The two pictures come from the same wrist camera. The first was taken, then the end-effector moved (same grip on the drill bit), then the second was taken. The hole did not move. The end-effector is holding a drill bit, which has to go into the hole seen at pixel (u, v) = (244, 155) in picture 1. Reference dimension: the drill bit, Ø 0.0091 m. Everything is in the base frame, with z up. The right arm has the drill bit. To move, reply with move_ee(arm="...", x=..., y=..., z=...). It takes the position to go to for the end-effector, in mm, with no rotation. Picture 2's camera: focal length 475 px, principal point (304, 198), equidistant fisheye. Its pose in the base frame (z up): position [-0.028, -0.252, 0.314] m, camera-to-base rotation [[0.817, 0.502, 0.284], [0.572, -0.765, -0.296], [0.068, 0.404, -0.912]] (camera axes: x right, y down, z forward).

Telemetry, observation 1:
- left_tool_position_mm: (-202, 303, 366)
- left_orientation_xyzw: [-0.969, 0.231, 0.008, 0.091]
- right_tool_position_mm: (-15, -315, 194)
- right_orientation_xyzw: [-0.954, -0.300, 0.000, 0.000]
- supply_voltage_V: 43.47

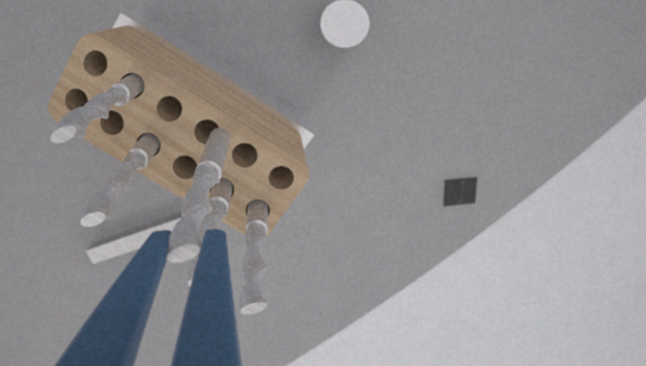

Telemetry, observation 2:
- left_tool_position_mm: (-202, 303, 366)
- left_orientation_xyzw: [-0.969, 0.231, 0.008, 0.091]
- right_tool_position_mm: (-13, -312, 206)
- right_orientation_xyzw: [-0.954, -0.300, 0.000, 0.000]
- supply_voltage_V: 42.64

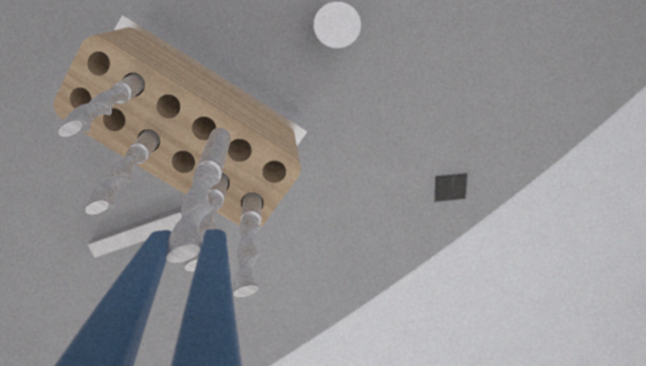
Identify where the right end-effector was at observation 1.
(-15, -315, 194)

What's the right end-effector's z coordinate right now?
206 mm
